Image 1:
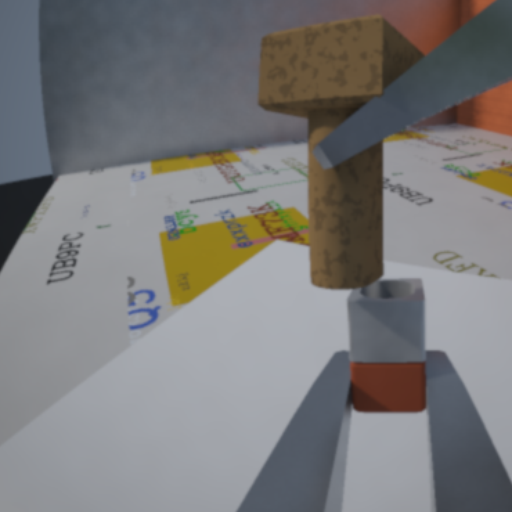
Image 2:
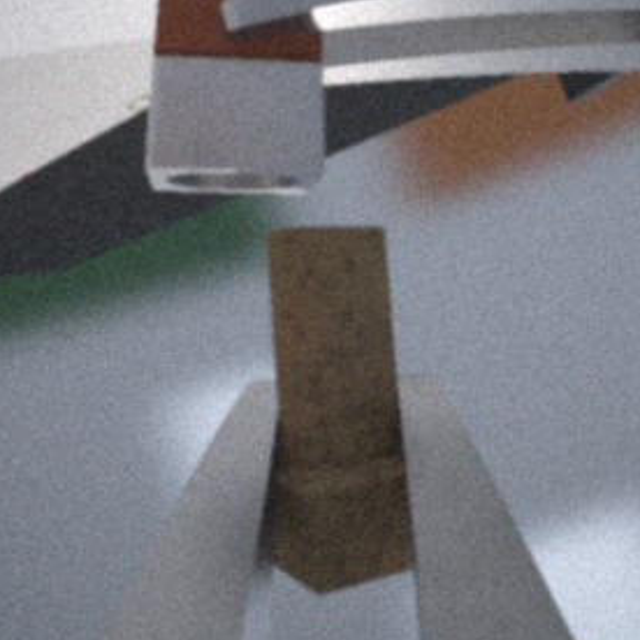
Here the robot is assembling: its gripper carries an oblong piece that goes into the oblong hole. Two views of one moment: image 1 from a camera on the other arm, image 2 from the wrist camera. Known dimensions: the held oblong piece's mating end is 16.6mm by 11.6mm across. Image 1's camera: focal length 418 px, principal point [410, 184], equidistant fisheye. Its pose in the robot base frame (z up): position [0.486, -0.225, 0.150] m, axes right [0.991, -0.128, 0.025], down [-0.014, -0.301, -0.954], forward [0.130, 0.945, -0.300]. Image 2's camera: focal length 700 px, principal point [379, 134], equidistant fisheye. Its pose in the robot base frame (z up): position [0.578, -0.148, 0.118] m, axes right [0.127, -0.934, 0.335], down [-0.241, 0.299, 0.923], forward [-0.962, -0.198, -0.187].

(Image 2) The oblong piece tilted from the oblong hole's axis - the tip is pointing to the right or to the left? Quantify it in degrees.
left, 3°

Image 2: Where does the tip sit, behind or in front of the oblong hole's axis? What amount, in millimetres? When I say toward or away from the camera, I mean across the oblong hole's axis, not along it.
behind, 8.2 mm

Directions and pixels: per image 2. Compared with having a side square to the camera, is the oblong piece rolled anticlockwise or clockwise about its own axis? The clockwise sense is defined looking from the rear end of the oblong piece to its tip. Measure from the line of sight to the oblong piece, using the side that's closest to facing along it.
clockwise

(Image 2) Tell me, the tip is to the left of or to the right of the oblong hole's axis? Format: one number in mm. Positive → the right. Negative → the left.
12.0

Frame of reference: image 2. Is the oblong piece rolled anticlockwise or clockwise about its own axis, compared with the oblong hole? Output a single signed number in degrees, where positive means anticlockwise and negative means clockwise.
-18

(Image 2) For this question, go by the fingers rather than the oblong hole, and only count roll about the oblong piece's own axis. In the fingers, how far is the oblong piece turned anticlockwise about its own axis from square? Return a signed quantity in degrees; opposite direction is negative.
-32
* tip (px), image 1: [348, 277]
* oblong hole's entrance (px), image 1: [387, 288]
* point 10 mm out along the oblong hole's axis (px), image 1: [386, 243]
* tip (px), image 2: [326, 231]
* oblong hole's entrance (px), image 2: [233, 181]
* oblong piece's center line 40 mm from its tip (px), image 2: [349, 521]
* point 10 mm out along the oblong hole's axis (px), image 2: [232, 262]
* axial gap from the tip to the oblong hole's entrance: 5.3 mm
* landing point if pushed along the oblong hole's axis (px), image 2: [325, 192]
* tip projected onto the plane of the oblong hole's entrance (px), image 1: [349, 304]

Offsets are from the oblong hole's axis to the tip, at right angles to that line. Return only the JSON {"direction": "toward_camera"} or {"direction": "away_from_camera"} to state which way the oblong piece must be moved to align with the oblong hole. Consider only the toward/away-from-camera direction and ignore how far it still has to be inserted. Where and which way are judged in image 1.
{"direction": "away_from_camera"}

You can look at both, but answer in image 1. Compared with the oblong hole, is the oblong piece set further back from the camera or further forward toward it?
Further forward
